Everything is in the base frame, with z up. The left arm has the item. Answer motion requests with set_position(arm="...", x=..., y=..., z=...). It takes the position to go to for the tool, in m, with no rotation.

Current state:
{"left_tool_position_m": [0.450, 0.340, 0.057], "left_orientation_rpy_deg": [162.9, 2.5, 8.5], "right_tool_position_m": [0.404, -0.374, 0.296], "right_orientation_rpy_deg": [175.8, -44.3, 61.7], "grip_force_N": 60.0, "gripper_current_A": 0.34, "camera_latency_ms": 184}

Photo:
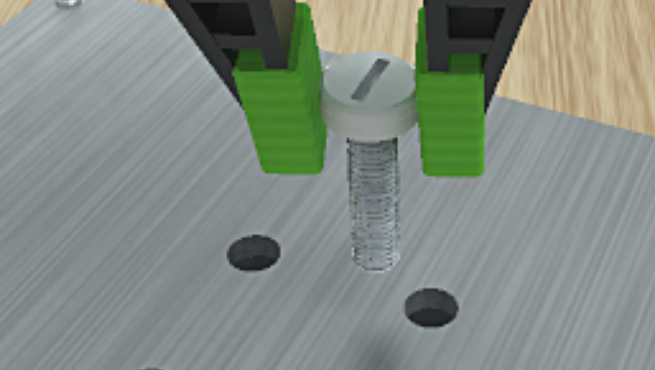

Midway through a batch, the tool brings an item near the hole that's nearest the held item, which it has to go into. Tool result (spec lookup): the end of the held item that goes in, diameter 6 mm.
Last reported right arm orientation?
[175.8, -44.3, 61.7]
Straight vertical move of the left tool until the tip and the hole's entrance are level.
set_position(arm="left", x=0.450, y=0.340, z=0.048)
